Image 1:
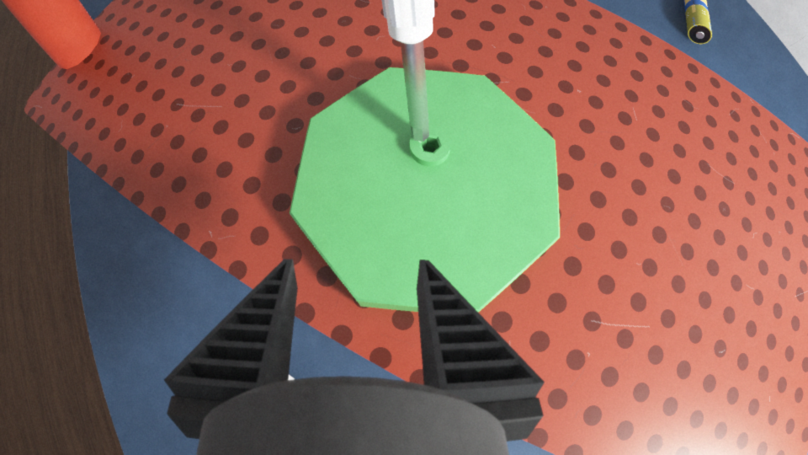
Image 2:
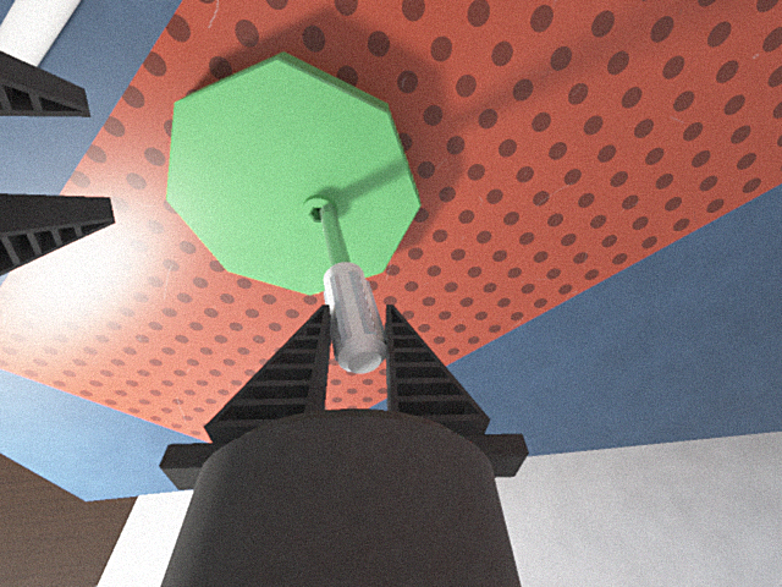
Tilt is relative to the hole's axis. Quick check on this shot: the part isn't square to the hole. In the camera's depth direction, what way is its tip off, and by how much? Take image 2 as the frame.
Away from the camera, 4°

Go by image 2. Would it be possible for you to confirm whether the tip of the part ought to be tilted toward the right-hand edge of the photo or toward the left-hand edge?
It ought to be tilted toward the right-hand edge.

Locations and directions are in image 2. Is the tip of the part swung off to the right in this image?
No.

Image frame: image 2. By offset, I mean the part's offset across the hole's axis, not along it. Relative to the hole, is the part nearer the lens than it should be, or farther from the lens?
Nearer

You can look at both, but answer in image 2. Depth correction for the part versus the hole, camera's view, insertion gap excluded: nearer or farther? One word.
farther

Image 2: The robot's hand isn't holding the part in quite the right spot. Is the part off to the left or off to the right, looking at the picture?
It's off to the right.
